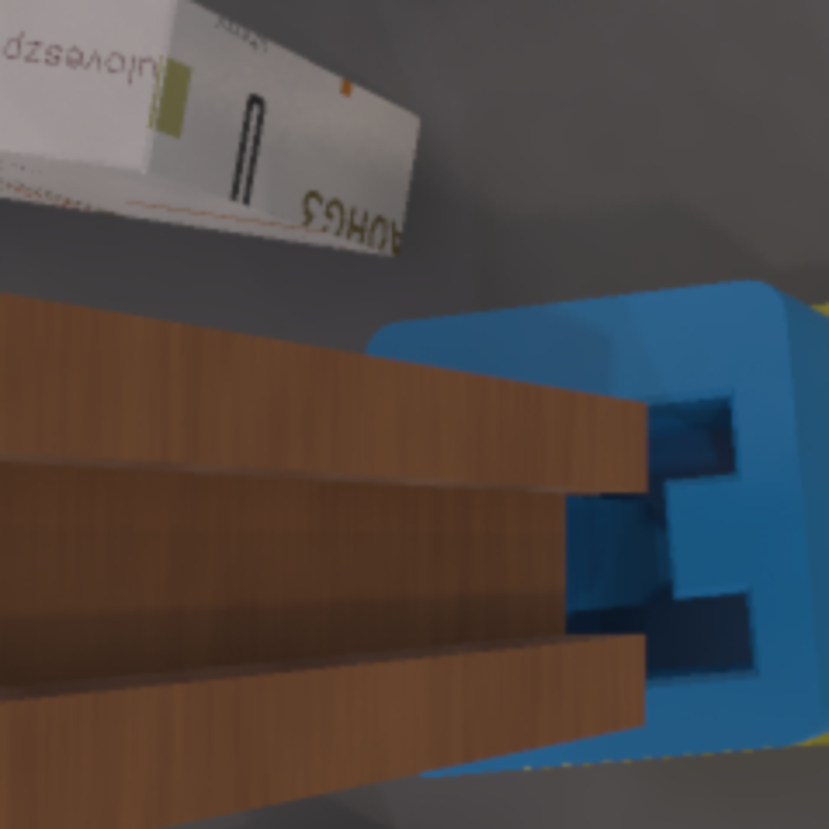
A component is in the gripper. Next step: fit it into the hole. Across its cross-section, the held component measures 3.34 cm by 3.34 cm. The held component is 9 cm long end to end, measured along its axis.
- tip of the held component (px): (503, 564)
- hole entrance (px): (607, 545)
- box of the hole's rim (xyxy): [470, 398, 746, 691]
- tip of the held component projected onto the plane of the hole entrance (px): (612, 563)
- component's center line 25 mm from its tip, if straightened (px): (366, 564)

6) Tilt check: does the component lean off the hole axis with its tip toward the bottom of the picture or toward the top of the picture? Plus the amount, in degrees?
1 degree up

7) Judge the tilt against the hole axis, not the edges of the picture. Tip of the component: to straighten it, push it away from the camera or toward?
Away

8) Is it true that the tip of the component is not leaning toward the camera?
No

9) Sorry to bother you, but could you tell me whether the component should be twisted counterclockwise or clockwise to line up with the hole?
Counterclockwise

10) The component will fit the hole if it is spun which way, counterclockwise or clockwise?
counterclockwise

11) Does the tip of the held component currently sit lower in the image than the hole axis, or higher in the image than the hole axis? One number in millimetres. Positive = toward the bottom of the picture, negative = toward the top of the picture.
2.2

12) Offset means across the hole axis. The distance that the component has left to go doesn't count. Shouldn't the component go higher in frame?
Yes
